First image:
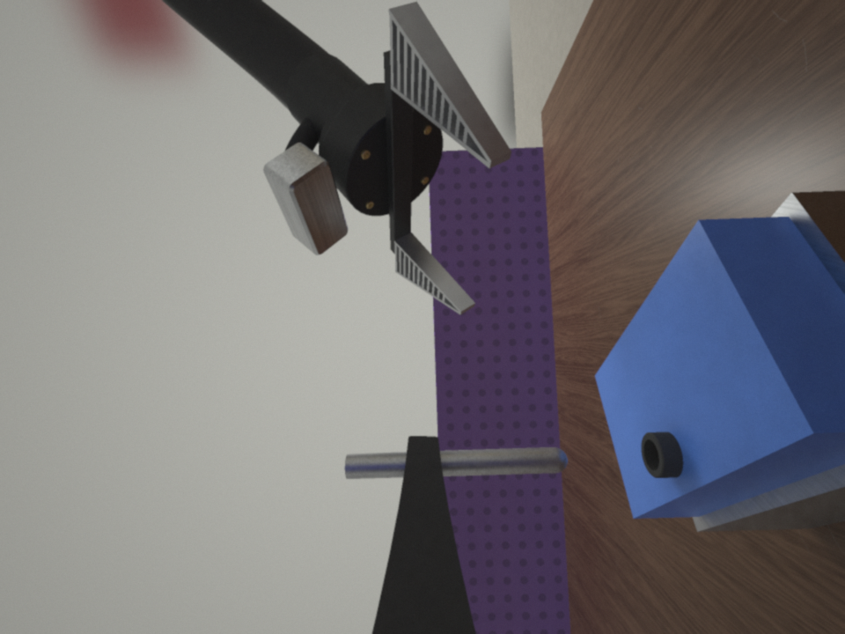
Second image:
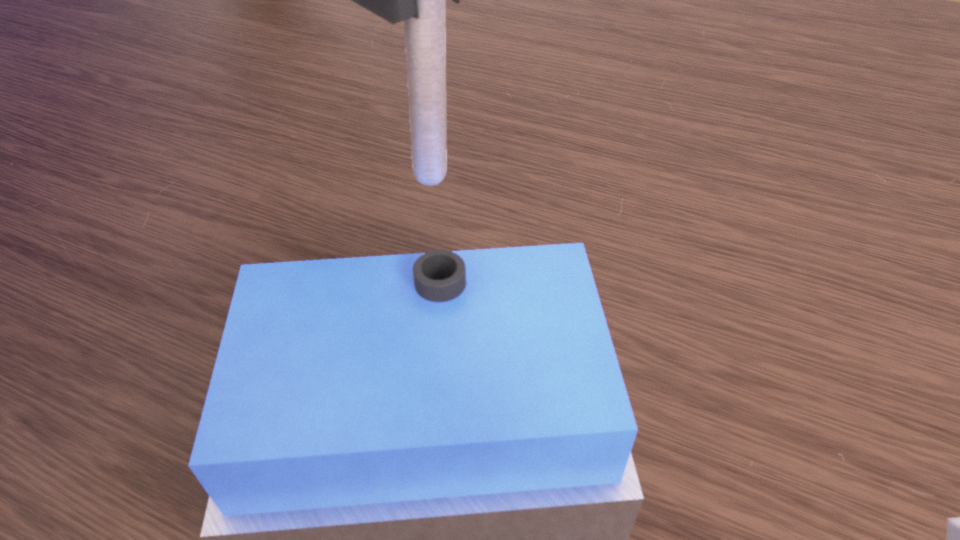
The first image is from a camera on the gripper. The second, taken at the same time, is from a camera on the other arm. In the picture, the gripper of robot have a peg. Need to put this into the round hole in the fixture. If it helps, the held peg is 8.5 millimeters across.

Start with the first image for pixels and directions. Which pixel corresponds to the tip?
[566, 459]
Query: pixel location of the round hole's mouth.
[651, 454]
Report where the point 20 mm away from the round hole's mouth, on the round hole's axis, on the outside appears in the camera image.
[593, 456]
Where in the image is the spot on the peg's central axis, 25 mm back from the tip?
[493, 461]
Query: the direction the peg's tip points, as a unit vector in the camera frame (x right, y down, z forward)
[1.00, -0.05, -0.05]
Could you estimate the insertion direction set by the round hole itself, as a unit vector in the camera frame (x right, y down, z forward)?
[1.00, -0.03, -0.01]
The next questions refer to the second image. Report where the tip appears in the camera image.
[430, 182]
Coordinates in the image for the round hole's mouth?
[439, 267]
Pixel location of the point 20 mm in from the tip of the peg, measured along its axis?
[427, 112]
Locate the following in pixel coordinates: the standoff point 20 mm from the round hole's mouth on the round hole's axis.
[434, 212]
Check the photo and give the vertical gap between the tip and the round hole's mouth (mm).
29
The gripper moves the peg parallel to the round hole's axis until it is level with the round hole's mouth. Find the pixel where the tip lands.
[436, 265]
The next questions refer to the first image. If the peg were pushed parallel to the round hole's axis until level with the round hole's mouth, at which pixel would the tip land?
[652, 457]
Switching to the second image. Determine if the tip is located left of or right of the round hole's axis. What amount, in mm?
1 mm left
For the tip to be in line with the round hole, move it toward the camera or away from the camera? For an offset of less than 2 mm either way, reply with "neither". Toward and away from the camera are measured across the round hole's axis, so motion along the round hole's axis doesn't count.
neither
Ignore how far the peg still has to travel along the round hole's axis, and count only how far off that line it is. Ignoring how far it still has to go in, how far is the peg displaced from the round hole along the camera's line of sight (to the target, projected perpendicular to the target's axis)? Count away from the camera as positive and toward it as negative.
+1 mm
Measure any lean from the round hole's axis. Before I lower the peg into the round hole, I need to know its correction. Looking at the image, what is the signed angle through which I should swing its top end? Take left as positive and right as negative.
2.3°
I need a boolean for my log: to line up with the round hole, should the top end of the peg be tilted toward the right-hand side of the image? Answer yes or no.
no
